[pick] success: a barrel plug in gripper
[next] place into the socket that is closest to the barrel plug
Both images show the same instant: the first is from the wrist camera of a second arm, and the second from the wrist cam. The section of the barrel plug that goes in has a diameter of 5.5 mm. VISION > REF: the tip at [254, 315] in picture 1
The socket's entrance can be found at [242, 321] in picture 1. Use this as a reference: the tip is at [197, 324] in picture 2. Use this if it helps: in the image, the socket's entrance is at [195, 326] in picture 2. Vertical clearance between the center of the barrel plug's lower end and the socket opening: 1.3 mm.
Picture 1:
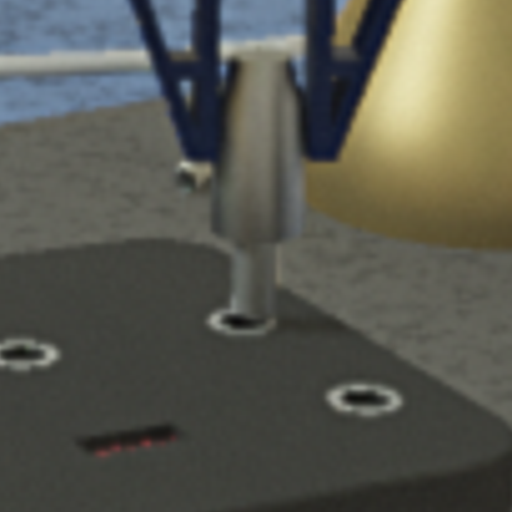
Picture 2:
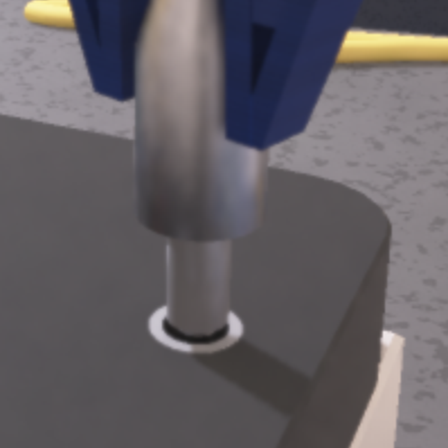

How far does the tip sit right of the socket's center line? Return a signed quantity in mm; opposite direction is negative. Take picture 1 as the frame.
+1.4

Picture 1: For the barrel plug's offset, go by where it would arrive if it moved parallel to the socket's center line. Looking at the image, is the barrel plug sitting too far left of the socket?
No

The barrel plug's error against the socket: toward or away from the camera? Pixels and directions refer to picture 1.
Toward

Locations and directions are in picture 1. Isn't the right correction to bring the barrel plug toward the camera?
No
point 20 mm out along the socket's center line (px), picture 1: [249, 164]
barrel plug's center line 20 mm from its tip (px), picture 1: [258, 157]
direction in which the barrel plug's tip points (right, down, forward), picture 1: [-0.04, 0.96, 0.27]
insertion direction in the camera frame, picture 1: [-0.05, 0.96, 0.27]
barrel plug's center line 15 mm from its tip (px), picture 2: [200, 167]
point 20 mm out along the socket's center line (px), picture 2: [203, 119]
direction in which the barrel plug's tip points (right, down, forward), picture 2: [0.00, 0.96, 0.29]
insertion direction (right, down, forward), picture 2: [-0.01, 0.95, 0.30]
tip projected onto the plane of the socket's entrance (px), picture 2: [196, 336]
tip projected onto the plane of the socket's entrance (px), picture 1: [253, 325]

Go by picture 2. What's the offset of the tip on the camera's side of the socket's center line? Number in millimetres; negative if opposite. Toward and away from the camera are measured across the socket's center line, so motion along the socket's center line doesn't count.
+1.7
